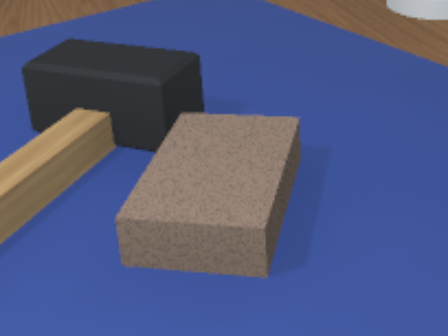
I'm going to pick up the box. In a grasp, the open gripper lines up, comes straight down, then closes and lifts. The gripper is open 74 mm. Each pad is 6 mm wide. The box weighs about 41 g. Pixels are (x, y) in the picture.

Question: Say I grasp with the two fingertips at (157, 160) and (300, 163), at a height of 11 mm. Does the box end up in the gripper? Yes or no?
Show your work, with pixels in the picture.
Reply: Way in: clear.
The fingers overlap it by 14 mm from their tips.
Width at the pads: 64 mm
Once gripped, the pads press on it head-on.
Weight: about 41 g
Center of mass: (219, 184), 25 mm horizontally from the middle of where it's gripped
The pads can hold that.
Answer: Yes
